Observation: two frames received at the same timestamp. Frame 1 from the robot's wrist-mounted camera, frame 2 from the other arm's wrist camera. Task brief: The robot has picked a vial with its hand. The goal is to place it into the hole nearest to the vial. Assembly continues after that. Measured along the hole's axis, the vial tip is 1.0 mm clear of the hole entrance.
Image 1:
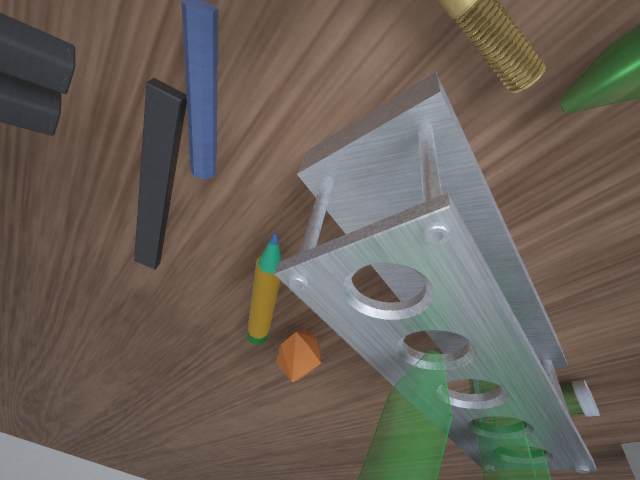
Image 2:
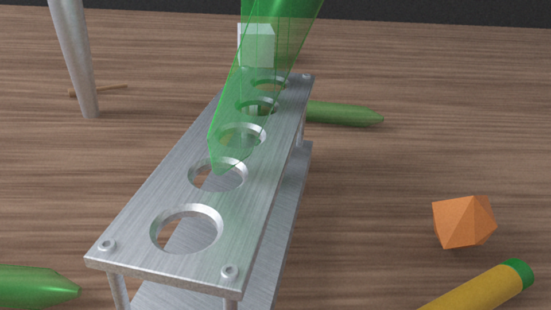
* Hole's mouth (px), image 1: (435, 351)
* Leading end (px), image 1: (435, 354)
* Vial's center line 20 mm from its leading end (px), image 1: (417, 411)
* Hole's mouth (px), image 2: (218, 173)
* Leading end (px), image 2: (218, 171)
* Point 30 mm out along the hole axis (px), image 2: (216, 111)
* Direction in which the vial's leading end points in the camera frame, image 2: [-0.37, 0.70, 0.61]
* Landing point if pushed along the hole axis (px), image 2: (218, 173)
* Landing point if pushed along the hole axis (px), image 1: (435, 351)
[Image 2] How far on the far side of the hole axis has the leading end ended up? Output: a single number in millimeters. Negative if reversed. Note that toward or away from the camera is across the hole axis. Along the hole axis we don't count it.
0
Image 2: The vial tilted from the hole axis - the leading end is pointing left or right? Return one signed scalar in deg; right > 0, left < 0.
-17
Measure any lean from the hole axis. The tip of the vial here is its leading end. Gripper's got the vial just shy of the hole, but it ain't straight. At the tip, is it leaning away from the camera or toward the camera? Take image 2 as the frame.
Away
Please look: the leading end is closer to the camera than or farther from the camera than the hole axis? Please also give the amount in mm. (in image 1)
0 mm
